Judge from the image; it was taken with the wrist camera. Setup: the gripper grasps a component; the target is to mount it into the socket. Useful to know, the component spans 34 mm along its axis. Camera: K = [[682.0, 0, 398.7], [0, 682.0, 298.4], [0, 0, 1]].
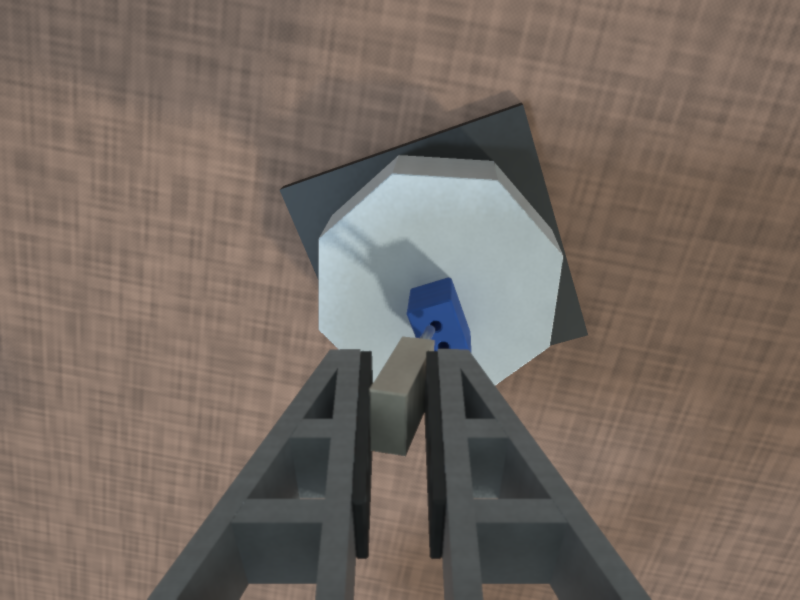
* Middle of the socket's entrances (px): (439, 336)
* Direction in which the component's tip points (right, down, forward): [0.24, -0.33, 0.91]
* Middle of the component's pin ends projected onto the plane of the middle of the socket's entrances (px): (430, 334)
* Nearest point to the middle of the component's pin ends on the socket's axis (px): (439, 343)
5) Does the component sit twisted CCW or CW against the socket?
It sits twisted 20° CW.
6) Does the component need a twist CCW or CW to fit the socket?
It needs a 20° twist CCW.
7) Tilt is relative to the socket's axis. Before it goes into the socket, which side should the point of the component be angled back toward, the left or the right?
It should be angled back toward the left.
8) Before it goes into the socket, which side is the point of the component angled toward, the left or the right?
It's angled toward the right.
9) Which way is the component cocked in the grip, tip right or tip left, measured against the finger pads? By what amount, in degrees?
Right, 14 deg
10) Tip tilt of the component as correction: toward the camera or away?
As correction, the tip should be tilted 3° toward the camera.
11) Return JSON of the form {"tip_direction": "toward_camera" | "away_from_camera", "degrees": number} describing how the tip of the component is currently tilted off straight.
{"tip_direction": "away_from_camera", "degrees": 3}
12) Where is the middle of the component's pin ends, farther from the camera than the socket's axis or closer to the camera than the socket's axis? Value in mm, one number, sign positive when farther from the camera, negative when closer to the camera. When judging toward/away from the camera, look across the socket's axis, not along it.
-0.4
